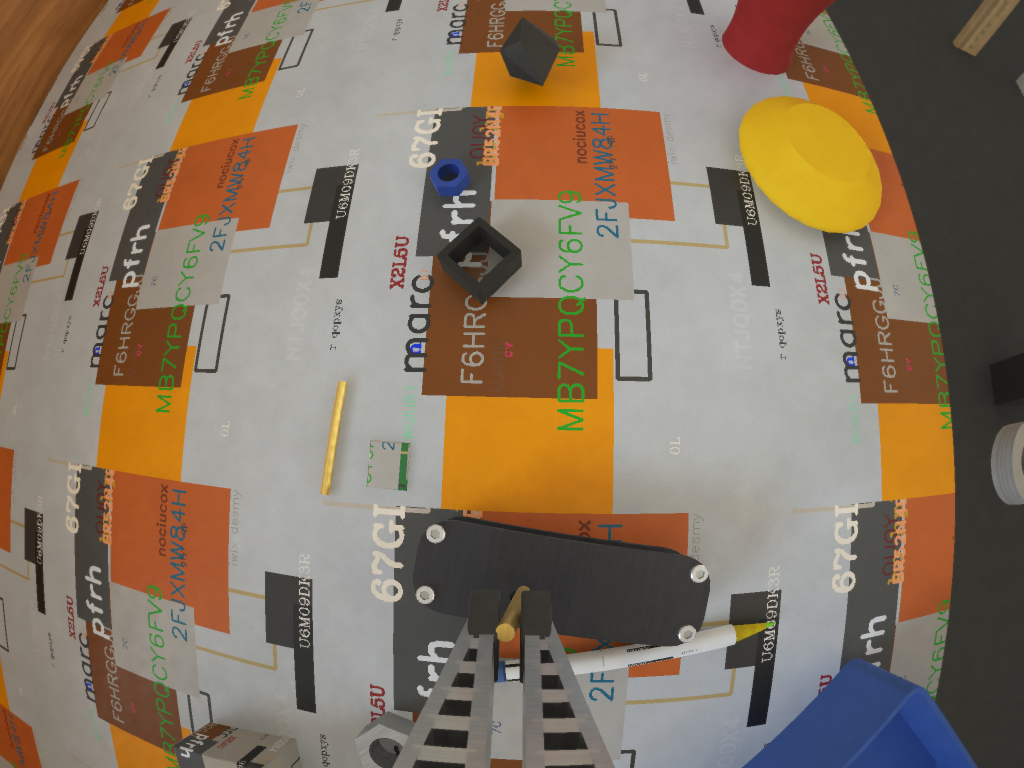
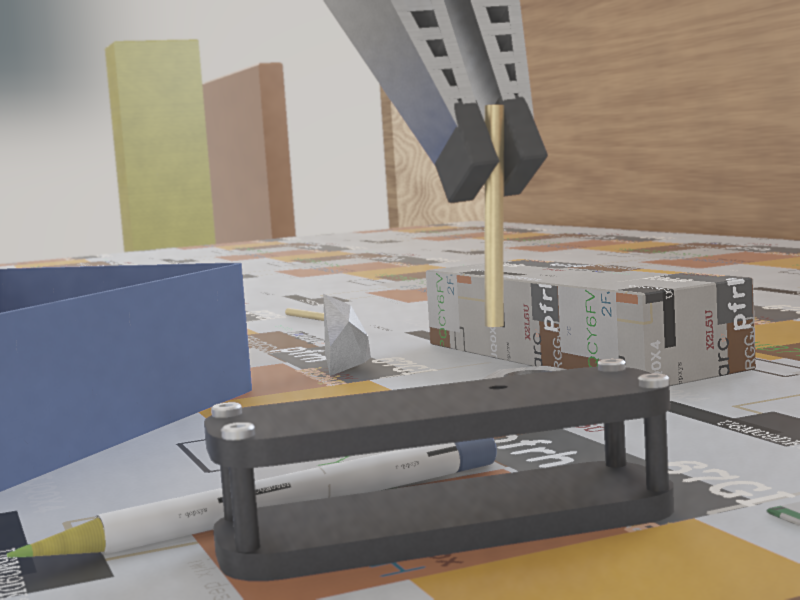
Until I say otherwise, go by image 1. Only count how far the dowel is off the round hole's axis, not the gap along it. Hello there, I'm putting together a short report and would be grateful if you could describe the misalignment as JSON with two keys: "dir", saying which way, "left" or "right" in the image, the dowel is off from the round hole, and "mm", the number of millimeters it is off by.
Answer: {"dir": "right", "mm": 2.8}
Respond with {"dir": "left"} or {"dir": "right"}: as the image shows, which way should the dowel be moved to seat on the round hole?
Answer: {"dir": "left"}
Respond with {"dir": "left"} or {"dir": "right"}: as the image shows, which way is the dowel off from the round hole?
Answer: {"dir": "right"}
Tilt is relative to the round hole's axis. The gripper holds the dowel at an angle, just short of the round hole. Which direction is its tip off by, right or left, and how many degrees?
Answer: Right, 3 degrees
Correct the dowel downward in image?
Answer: Yes
